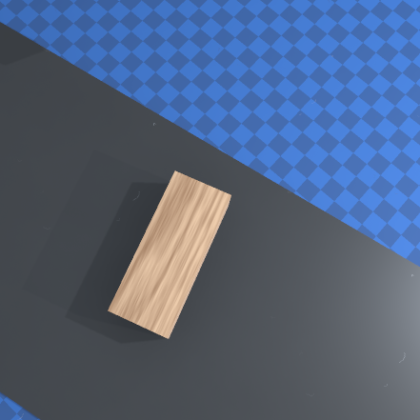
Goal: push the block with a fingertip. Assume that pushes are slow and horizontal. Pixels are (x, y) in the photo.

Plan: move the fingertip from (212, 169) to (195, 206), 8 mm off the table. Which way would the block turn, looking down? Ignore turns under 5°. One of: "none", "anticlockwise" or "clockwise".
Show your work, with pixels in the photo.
In the photo, it goes mostly down.
The center of mass is at (171, 255).
The push's line passes through the center of mass.
Pushing down, through the center of mass, slides it with almost no turn.
Answer: none
